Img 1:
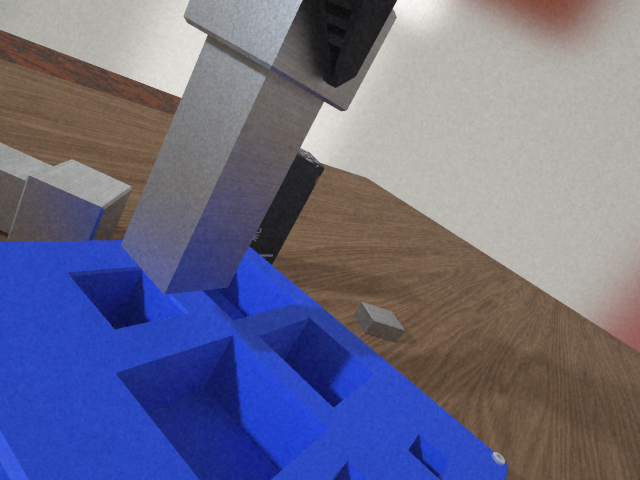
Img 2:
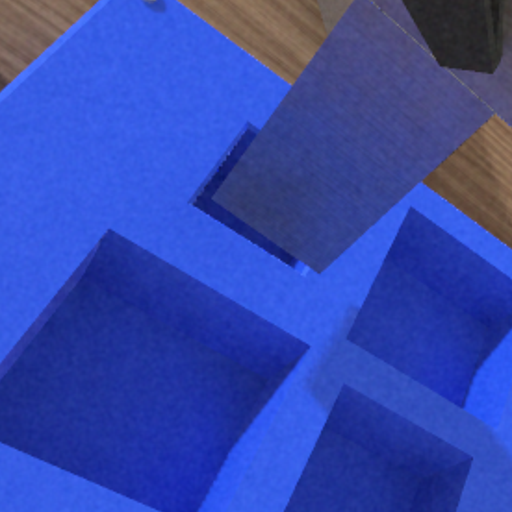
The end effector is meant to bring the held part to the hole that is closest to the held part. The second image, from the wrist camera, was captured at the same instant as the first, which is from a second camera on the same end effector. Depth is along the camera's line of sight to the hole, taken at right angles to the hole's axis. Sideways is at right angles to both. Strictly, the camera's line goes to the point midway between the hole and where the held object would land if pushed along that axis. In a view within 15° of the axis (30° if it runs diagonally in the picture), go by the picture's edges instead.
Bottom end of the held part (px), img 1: (176, 267)
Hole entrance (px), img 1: (131, 293)
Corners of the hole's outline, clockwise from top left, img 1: (70, 273), (143, 267), (186, 312), (116, 327)
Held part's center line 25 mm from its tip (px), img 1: (207, 201)
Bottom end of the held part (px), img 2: (295, 198)
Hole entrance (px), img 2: (275, 198)
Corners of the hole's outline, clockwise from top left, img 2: (249, 125), (346, 194), (302, 271), (192, 202)
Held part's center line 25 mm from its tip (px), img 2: (347, 139)
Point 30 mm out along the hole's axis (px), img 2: (329, 133)
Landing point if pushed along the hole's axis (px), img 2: (262, 235)
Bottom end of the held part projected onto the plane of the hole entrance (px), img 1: (154, 313)
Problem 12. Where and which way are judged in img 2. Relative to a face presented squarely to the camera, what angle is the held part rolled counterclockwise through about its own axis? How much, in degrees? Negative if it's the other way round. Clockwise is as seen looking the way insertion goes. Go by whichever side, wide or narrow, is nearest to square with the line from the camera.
3.9
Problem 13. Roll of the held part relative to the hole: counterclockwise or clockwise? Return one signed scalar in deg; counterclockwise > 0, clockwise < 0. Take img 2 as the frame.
-3.2
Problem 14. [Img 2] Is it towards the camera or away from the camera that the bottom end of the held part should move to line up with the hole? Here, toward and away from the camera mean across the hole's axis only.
Away
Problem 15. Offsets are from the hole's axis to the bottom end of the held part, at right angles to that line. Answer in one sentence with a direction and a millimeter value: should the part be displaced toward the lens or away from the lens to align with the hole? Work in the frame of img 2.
It should be displaced 10.9 mm away from the lens.
